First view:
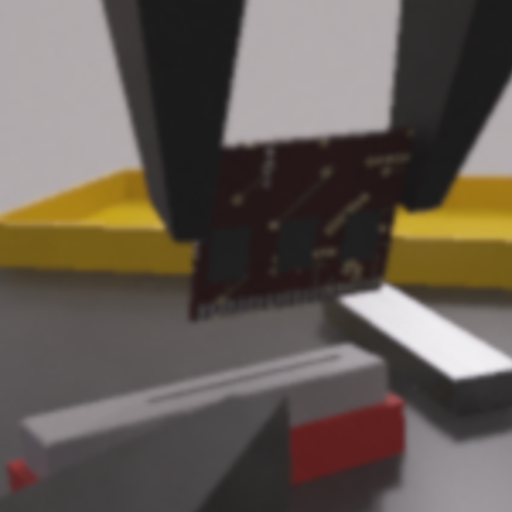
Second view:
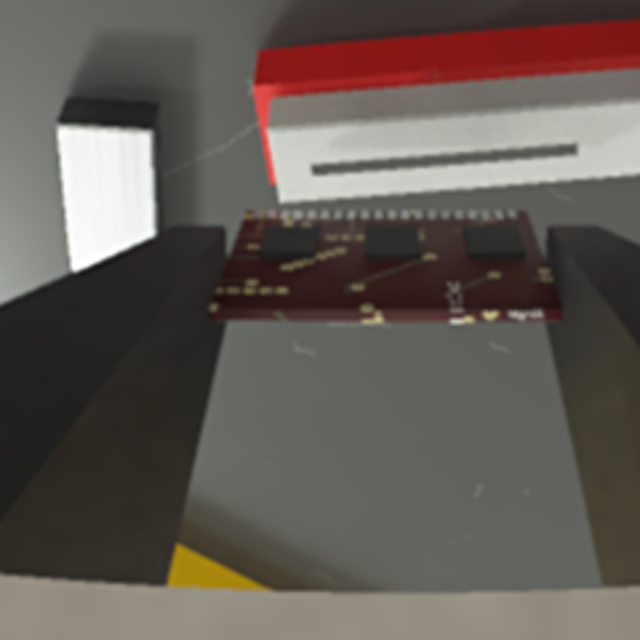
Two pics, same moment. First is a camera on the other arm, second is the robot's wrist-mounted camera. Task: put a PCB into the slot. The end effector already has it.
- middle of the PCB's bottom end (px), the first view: (288, 305)
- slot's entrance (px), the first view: (248, 377)
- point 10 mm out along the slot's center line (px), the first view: (245, 330)
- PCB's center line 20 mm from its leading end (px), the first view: (299, 222)
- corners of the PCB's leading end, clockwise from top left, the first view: (188, 318), (378, 288), (381, 292), (191, 323)
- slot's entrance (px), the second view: (444, 159)
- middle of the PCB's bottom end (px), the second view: (386, 215)
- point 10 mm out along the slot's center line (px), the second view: (448, 199)
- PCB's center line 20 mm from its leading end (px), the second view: (386, 261)
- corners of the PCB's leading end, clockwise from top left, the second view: (248, 209), (524, 209), (524, 219), (248, 219)
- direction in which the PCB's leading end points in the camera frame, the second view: [0.03, -0.25, 0.97]
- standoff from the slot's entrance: 13.7 mm
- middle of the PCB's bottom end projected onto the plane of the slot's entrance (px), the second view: (385, 160)
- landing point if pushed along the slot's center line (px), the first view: (292, 368)
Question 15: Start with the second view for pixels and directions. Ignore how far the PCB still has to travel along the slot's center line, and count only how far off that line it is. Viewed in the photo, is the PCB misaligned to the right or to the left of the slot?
Left
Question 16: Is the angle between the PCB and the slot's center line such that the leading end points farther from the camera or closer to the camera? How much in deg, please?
22 deg farther
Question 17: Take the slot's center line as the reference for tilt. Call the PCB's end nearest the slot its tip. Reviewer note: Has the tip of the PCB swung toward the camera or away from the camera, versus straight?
The tip has swung 22° away from the camera.
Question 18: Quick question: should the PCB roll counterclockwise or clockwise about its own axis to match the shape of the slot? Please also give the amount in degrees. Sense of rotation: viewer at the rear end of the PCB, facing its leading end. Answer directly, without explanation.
5 deg counterclockwise
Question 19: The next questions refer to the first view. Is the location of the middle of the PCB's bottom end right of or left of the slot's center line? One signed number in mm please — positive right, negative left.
9.0
